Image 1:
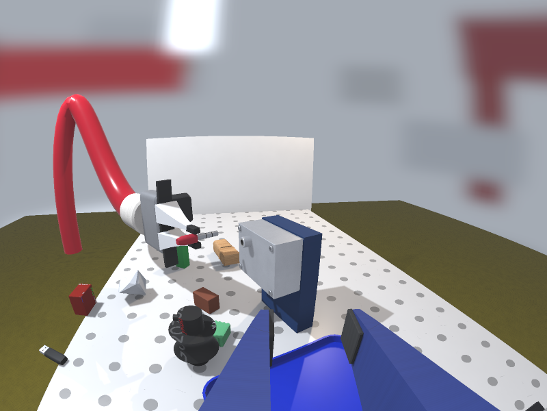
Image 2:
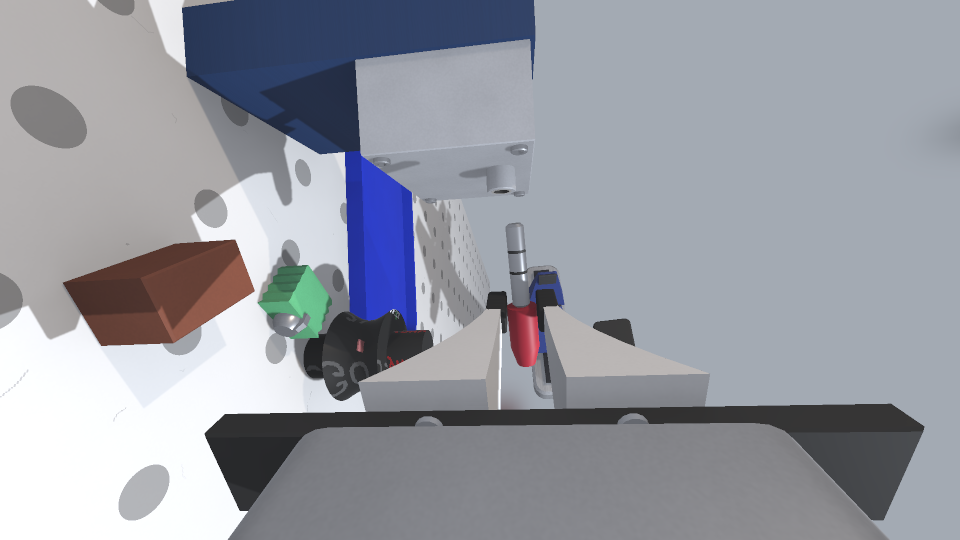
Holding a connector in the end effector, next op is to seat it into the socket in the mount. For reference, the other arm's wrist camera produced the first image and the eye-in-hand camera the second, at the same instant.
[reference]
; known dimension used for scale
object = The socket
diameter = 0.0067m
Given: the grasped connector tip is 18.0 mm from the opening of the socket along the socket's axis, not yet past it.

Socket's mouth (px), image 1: [242, 242]
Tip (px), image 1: [217, 233]
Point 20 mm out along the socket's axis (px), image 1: [225, 245]
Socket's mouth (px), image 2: [501, 191]
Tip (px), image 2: [514, 223]
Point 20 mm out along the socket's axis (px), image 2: [504, 238]
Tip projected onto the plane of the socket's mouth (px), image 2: [511, 171]
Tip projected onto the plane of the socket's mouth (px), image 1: [231, 230]

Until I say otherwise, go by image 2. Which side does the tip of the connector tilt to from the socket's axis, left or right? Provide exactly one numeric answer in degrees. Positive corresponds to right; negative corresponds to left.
-2

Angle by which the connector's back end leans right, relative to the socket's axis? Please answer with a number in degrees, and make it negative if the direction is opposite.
2

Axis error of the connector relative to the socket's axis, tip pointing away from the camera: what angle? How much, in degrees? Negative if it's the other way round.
-14

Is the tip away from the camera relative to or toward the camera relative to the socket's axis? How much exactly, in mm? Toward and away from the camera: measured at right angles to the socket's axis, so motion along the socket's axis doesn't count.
Toward, 29.9 mm

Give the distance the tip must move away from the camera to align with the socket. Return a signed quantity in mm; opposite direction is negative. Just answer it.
29.9
